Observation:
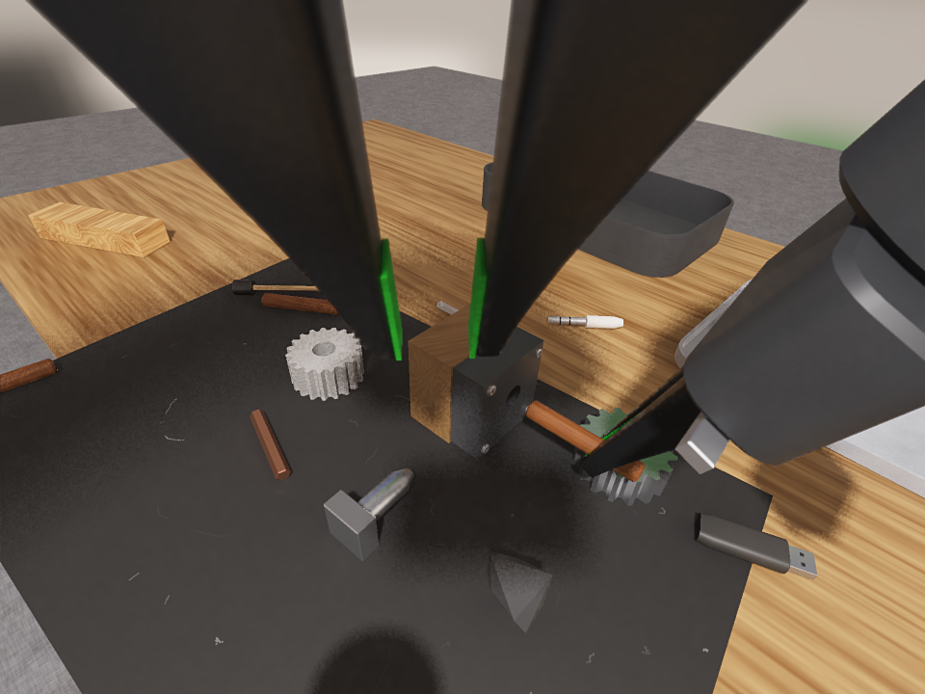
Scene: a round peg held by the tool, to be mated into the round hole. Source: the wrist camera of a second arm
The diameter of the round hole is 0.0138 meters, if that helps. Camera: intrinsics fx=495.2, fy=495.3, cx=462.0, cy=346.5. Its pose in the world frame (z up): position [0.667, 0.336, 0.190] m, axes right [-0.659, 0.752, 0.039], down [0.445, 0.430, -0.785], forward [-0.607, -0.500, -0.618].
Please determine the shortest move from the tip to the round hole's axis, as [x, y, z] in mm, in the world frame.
[-0.5, 0.0, 0.4]
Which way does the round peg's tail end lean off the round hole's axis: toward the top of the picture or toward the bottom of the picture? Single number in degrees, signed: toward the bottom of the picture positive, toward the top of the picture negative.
0
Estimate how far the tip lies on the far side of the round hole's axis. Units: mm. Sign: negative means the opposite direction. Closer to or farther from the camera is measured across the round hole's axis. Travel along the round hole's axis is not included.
0
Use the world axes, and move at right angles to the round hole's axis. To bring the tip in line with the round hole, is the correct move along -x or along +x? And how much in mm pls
-x, 1 mm
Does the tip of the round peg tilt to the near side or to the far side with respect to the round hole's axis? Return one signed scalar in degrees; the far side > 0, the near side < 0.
0
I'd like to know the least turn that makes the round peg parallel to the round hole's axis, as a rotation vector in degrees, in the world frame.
[0, 0, 0]
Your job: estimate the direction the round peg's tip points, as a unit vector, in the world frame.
[0.00, -1.00, 0.00]
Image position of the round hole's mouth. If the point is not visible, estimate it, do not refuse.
[513, 396]
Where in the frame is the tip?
[530, 407]
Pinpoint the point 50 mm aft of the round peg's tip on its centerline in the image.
[612, 457]
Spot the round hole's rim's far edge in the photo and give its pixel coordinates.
[517, 398]
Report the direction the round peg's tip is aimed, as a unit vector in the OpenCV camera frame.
[-0.75, -0.43, 0.50]
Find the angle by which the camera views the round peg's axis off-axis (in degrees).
70 degrees
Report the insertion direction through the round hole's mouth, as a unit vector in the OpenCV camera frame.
[-0.75, -0.43, 0.50]
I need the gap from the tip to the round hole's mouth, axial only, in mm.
12 mm
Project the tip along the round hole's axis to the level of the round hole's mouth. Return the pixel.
[512, 397]
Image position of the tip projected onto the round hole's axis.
[531, 406]
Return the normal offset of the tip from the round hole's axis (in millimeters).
1 mm
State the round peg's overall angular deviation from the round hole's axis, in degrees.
0 degrees
